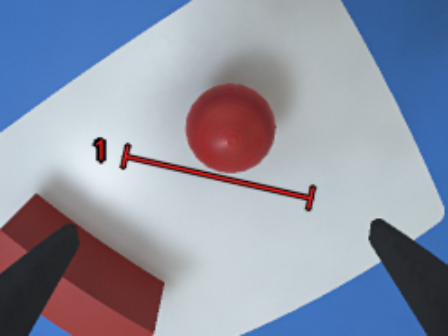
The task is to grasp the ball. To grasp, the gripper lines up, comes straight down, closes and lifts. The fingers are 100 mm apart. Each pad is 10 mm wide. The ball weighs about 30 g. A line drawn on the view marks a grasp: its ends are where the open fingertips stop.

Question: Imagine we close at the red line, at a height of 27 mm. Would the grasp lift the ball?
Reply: No
